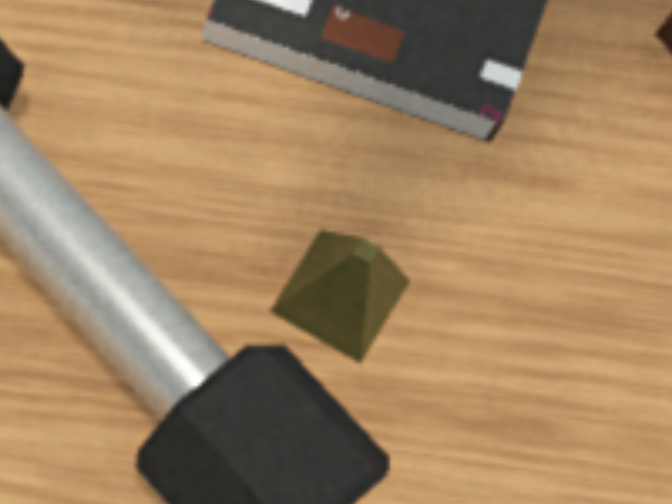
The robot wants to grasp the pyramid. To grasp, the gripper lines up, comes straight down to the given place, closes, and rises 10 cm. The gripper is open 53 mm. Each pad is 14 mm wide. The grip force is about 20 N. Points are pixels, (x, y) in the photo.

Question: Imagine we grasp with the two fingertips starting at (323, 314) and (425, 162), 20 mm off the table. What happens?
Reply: It's held firmly, and lifts cleanly.
